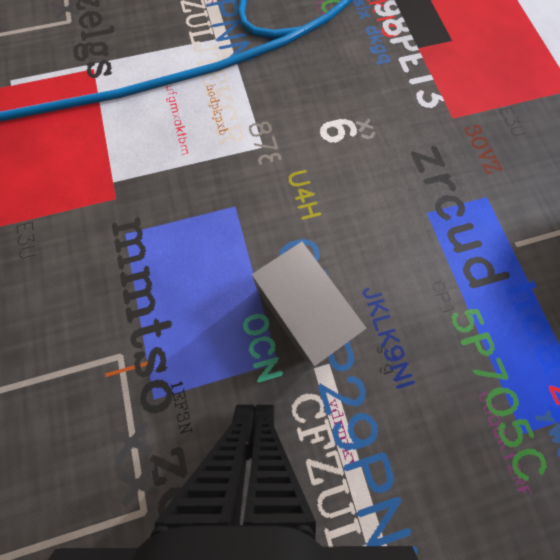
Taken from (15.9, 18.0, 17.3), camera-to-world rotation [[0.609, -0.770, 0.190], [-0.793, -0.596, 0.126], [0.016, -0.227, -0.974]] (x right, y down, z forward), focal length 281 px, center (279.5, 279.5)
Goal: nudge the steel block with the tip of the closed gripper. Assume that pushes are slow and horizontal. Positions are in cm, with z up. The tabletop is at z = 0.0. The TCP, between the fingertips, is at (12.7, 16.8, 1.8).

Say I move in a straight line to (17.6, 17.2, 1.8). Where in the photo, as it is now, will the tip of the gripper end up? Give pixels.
(306, 329)

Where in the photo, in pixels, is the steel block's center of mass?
(303, 306)

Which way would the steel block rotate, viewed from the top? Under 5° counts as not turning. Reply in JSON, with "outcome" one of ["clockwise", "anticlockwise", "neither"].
{"outcome": "anticlockwise"}

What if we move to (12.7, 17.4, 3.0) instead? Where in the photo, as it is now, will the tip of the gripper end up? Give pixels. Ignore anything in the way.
(242, 409)

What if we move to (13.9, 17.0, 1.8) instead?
(266, 389)
